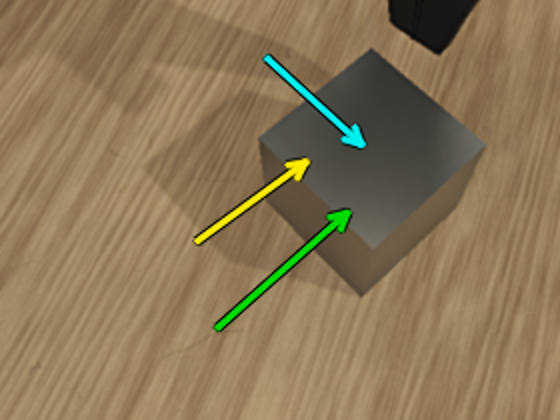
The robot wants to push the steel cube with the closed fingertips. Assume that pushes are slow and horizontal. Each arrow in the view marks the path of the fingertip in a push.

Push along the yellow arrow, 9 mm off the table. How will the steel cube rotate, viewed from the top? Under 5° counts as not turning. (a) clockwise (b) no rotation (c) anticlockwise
a
